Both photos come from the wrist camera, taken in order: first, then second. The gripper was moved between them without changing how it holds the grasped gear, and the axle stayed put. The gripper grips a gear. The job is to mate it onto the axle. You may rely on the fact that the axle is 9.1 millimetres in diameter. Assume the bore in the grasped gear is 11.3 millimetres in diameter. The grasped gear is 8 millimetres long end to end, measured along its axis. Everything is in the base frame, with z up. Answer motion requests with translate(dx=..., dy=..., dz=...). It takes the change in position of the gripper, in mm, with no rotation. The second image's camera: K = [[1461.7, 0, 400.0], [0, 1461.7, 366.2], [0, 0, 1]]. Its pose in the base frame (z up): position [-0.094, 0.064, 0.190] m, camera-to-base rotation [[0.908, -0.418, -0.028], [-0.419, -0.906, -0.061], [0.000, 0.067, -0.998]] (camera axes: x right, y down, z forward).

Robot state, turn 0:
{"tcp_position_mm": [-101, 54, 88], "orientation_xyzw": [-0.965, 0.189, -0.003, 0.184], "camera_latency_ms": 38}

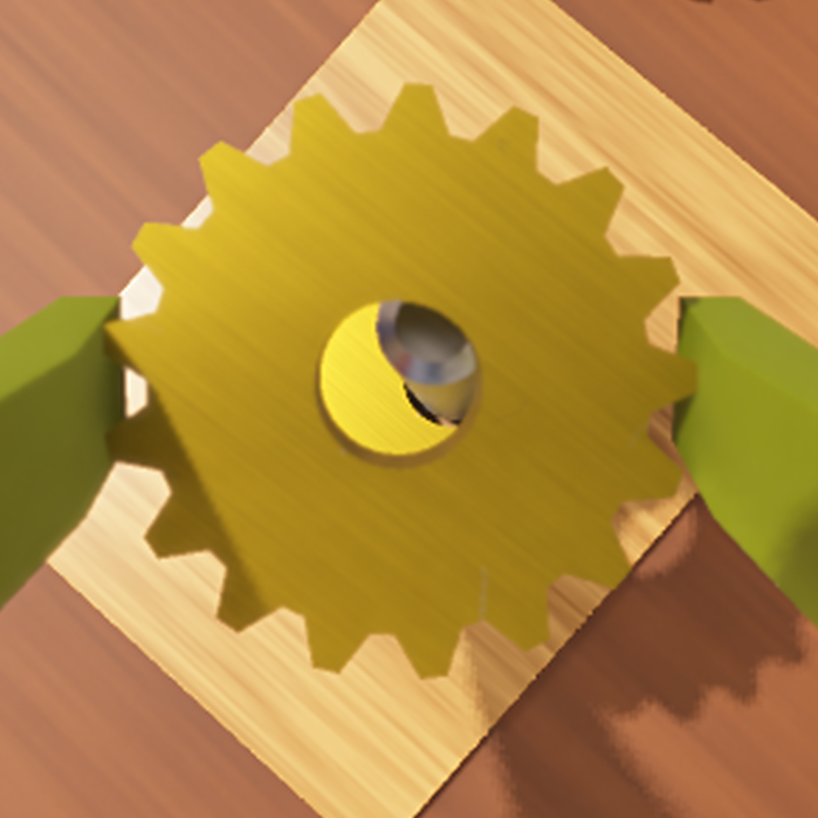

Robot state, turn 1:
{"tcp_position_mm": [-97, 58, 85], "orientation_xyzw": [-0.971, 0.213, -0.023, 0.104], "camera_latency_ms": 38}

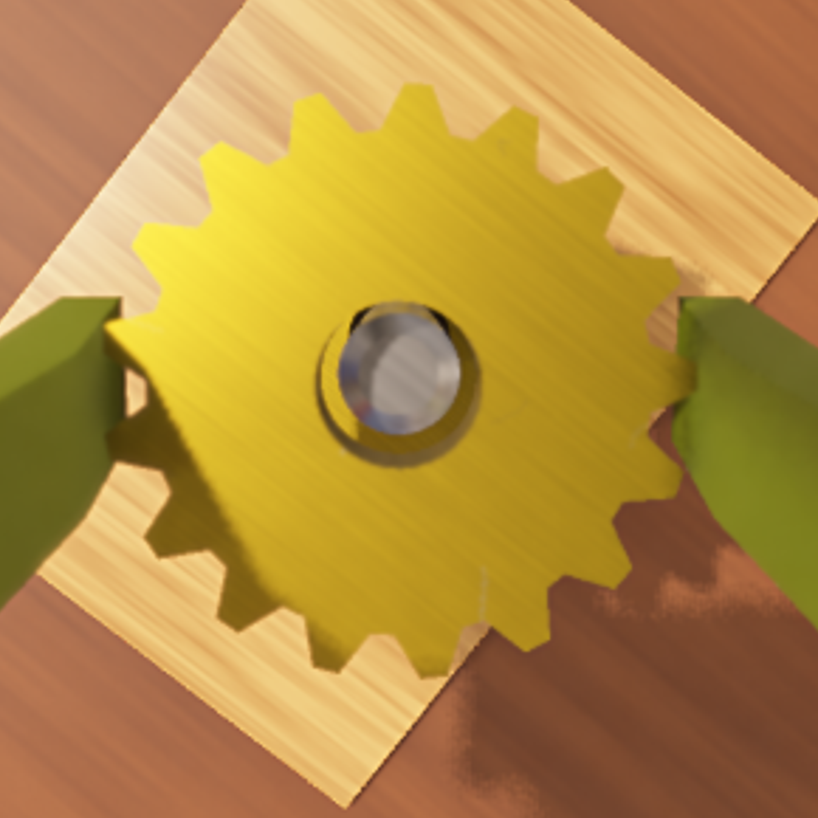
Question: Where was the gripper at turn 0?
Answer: [-101, 54, 88]

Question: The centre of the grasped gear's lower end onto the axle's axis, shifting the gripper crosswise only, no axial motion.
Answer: translate(dx=0, dy=0, dz=0)

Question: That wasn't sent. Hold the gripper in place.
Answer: translate(dx=0, dy=0, dz=0)
